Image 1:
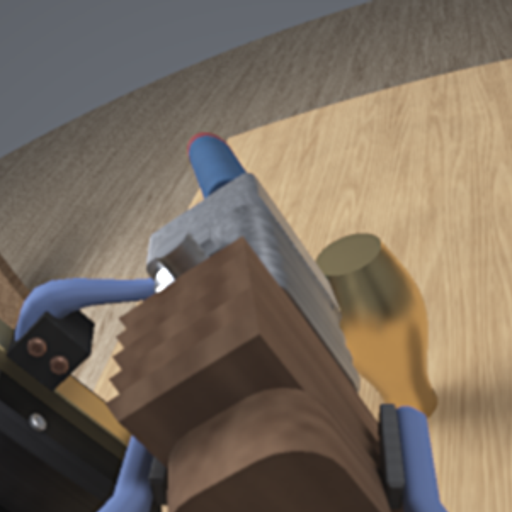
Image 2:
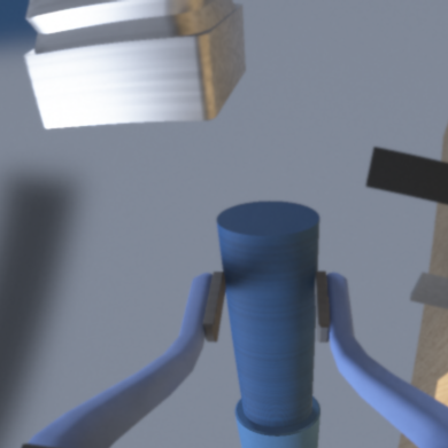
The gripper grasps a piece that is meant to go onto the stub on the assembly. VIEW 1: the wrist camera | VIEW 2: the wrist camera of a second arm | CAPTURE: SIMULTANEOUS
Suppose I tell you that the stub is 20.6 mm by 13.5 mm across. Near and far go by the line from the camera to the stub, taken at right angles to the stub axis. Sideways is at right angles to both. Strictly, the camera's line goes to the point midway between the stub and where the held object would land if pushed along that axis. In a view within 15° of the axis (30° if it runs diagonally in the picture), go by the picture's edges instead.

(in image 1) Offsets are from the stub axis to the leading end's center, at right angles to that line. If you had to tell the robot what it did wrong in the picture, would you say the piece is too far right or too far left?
I'd say it's too far left.
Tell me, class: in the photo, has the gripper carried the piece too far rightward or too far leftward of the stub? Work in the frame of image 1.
It has carried it too far leftward.
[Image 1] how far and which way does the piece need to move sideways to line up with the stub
5.0 mm right
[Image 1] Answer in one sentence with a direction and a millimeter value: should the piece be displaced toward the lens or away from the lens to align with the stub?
It should be displaced 20.3 mm away from the lens.
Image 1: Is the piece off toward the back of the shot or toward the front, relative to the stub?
Toward the front
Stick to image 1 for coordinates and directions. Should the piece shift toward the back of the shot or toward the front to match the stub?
Toward the back
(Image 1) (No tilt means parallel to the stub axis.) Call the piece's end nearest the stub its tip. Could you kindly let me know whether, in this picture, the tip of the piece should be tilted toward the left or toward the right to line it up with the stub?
The tip should be tilted toward the left.
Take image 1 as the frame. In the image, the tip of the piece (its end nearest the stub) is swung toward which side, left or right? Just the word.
right
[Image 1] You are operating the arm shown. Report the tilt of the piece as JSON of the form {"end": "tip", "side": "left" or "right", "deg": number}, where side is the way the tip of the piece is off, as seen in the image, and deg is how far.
{"end": "tip", "side": "right", "deg": 6}
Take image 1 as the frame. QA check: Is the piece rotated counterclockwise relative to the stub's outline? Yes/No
No
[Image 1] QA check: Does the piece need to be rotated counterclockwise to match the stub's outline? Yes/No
Yes
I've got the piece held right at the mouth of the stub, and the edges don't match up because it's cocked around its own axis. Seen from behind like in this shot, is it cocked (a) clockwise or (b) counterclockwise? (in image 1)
a
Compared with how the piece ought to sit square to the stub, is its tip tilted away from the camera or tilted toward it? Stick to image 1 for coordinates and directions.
Toward it
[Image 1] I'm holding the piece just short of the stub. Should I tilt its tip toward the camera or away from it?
Away from the camera.
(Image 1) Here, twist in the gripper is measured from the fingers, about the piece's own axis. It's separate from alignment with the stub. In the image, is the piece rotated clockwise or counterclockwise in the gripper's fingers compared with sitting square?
counterclockwise
